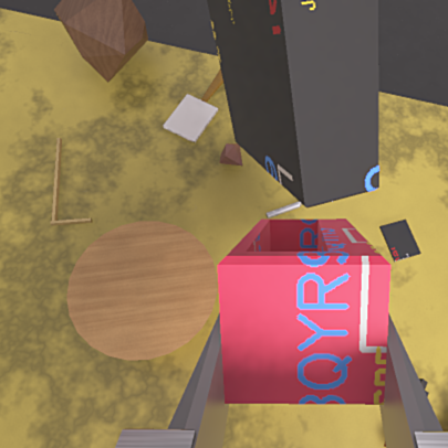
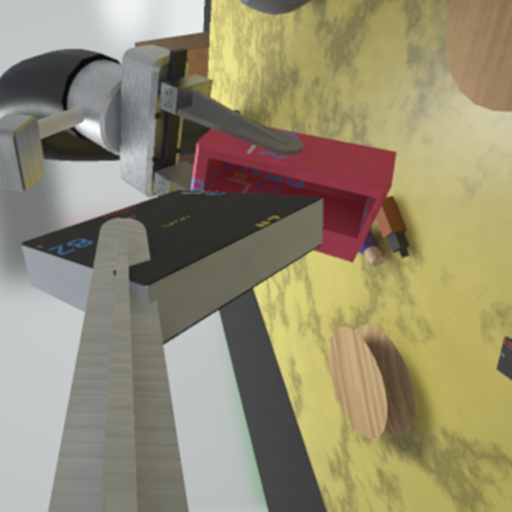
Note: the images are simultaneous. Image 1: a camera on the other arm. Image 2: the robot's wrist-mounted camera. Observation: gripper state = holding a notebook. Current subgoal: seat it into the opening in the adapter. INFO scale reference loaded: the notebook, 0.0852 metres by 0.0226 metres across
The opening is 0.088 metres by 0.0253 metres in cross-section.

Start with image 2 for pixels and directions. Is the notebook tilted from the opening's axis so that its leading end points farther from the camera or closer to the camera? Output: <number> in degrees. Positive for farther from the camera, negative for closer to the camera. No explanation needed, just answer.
2
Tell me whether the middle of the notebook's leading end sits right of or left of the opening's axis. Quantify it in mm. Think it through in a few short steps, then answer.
Leading end at [240, 213], opening at [279, 196]
Gap along the axis ≈ 27.4 mm
Pushed straight in, it lands at [255, 190]
Its miss has a component of 23.7 px left
Scale that way ≈ 1.82 px/mm
Offset = 23.7 / 1.82 = 13.0 mm
Answer: Left, 13.0 mm
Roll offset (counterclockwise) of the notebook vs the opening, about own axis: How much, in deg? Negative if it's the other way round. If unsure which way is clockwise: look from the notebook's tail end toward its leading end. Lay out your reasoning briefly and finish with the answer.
Across its leading end, its midline runs from [239, 194] to [241, 231]
Matched to the opening, that would run from [245, 195] to [235, 229]
So it's rolled about 20° counterclockwise
Answer: 20
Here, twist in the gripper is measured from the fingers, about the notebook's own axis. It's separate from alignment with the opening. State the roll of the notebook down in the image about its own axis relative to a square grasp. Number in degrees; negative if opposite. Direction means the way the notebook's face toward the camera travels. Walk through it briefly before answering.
Across its leading end, its midline runs from [239, 194] to [241, 231]
Square in the fingers, that would run from [245, 196] to [235, 229]
So it's rolled about 21° up in the image
Answer: -21
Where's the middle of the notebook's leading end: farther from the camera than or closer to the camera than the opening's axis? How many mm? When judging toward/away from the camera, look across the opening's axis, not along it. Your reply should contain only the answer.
Farther, 3.8 mm
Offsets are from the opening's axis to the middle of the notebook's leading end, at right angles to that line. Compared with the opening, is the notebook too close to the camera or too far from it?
Too far
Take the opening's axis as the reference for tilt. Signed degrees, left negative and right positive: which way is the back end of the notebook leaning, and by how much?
-20°
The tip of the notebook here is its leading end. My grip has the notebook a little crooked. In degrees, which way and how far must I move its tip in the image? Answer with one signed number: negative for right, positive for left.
20°
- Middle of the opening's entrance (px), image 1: [291, 231]
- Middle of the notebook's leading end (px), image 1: [291, 162]
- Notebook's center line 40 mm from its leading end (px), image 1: [275, 36]
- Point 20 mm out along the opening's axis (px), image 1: [290, 182]
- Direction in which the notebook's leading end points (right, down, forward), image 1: [0.12, 0.84, 0.53]
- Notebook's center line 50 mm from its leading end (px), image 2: [175, 241]
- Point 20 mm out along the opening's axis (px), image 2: [270, 213]
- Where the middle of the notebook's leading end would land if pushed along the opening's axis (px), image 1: [291, 236]
